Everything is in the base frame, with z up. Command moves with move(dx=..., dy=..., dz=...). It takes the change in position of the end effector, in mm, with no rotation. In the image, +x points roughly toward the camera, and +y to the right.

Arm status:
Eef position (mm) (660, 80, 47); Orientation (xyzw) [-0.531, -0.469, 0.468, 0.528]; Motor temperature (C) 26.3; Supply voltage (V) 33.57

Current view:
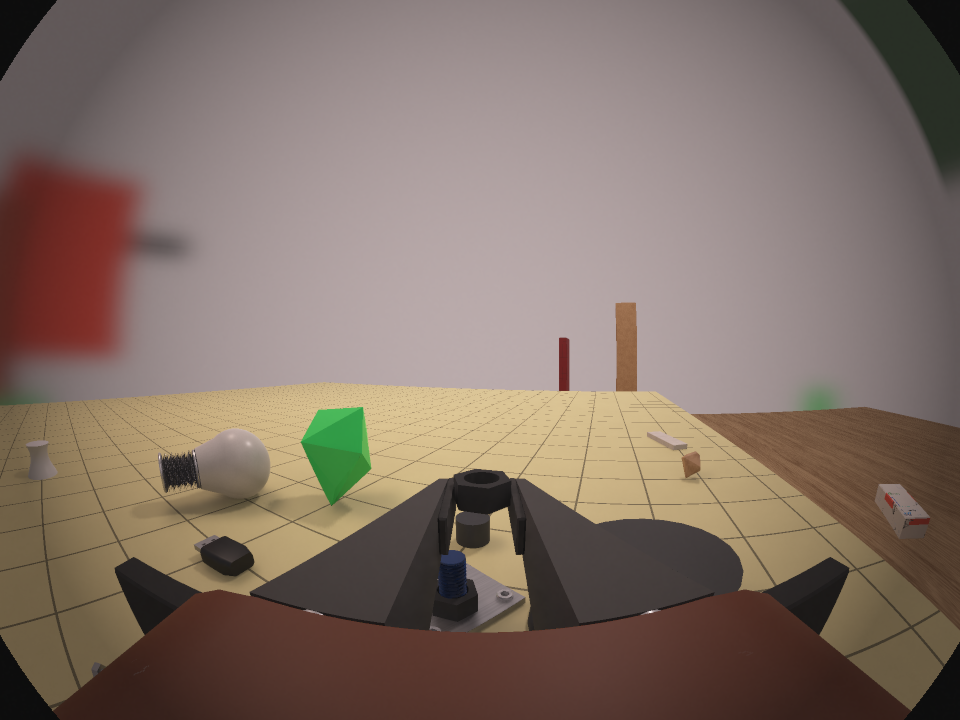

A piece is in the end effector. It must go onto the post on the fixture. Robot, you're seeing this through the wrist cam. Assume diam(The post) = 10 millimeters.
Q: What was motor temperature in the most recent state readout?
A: 26.3 C
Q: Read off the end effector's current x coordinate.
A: 660
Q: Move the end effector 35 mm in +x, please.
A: move(dx=35, dy=0, dz=0)
